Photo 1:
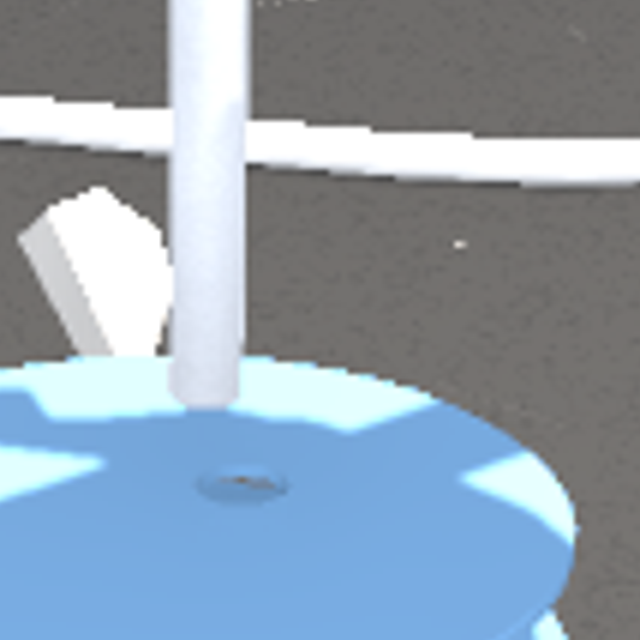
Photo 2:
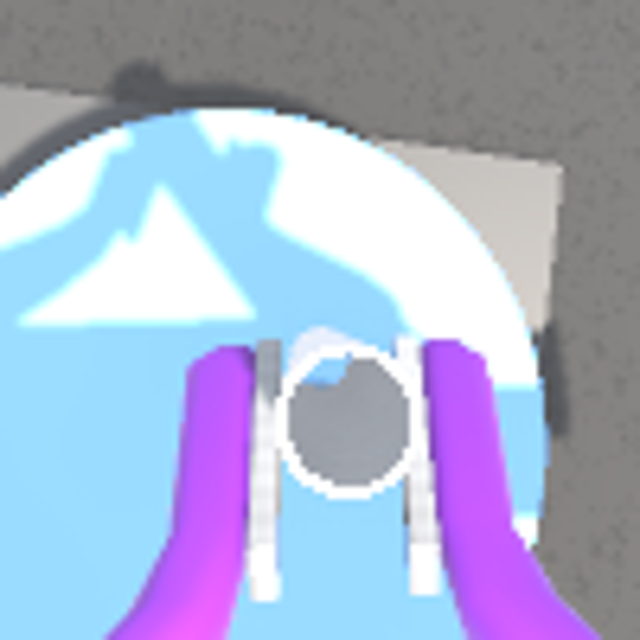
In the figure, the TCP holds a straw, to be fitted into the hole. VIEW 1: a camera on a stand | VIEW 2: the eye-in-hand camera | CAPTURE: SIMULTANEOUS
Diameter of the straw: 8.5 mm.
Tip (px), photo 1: (205,393)
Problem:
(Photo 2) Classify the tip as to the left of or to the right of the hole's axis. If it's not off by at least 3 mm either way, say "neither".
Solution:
neither
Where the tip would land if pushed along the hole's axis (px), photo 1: (206,456)
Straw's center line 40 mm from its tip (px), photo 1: (209,51)
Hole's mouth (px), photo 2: (313,418)
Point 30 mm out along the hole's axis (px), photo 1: (241,234)
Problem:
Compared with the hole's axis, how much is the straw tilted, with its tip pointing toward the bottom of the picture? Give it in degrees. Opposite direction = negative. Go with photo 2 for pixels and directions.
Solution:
0
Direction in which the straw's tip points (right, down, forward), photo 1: [0.00, 0.85, 0.52]
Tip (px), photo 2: (321,358)
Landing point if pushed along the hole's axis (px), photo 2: (321,357)
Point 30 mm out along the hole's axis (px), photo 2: (310,436)
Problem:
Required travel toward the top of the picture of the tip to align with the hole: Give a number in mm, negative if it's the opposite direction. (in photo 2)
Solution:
-8.5
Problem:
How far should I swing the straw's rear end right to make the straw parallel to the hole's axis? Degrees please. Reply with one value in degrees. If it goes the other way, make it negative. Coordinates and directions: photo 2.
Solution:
-1
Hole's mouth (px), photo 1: (241,484)
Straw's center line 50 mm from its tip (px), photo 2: (327,372)
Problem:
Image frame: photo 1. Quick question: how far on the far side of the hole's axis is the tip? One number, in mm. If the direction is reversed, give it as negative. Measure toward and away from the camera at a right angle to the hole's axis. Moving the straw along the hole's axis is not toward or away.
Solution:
7.5
